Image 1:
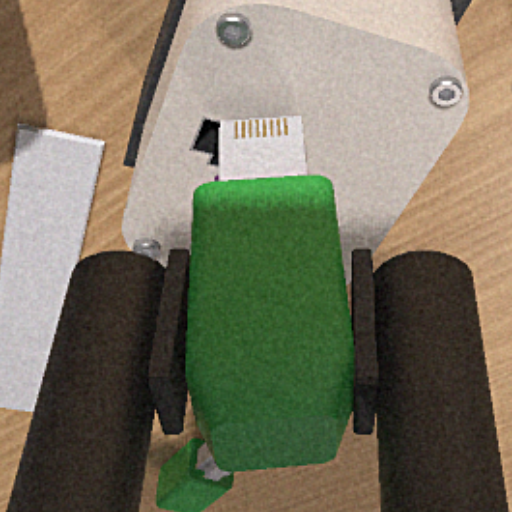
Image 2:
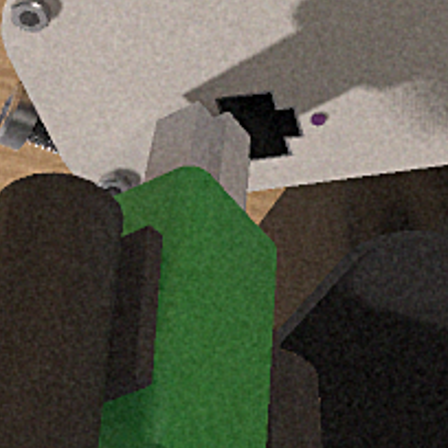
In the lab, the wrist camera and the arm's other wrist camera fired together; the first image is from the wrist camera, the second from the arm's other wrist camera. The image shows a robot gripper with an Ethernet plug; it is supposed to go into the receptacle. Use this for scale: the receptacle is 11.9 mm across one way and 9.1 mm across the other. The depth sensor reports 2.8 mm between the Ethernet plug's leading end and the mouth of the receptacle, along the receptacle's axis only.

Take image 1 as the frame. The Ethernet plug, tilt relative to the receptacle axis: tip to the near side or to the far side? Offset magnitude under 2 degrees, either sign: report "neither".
neither
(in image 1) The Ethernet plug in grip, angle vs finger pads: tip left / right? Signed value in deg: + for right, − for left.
-5
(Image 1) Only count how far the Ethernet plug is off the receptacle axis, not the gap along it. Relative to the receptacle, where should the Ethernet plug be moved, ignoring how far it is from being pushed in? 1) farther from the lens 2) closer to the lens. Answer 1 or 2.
1
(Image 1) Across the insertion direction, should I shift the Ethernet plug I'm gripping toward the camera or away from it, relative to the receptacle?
I should shift it away from the camera.
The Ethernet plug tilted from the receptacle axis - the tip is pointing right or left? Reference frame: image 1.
Left
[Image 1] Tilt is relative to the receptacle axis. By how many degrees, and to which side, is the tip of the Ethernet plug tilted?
5° to the left
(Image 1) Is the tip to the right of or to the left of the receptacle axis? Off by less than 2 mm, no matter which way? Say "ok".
Right
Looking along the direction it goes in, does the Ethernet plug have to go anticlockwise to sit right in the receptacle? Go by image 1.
No
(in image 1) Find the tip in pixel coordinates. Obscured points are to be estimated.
(261, 133)
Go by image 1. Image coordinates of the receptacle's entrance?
(236, 143)
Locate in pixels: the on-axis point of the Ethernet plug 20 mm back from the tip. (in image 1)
(266, 243)
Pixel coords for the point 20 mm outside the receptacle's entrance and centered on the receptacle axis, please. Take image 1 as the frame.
(224, 251)
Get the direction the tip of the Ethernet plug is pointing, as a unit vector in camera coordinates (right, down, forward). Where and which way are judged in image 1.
[-0.09, -0.63, 0.77]
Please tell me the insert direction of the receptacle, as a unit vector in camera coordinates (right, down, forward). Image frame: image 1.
[-0.01, -0.64, 0.77]
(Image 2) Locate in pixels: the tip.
(204, 138)
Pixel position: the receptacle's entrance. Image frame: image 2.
(254, 127)
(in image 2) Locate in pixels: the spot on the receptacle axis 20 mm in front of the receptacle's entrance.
(253, 252)
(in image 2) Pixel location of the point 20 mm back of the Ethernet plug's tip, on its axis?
(185, 260)
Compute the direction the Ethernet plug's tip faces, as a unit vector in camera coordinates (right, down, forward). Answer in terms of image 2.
[0.08, -0.61, 0.79]
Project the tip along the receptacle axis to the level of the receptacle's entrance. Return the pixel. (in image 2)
(205, 123)
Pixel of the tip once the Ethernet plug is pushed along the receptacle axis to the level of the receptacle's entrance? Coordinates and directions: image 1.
(262, 120)
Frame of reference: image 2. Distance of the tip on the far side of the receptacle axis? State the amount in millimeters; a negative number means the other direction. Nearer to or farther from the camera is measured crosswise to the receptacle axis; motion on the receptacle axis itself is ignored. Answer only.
-0.6
